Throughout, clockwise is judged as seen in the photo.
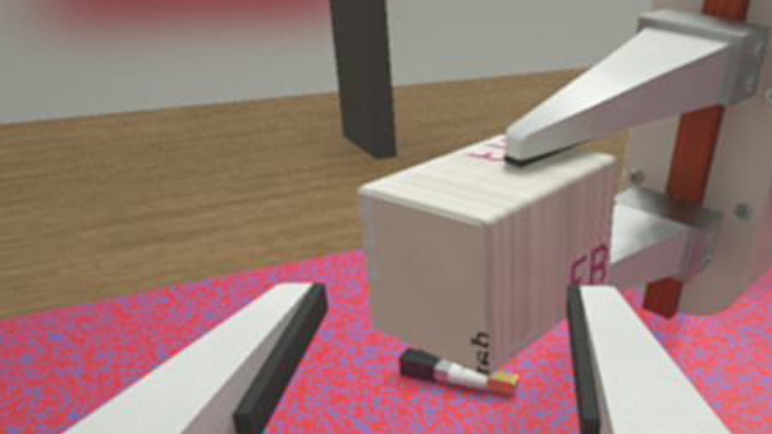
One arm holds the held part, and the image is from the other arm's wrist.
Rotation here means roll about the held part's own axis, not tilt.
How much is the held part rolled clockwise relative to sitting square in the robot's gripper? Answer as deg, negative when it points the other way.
-5.4
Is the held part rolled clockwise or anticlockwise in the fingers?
Anticlockwise
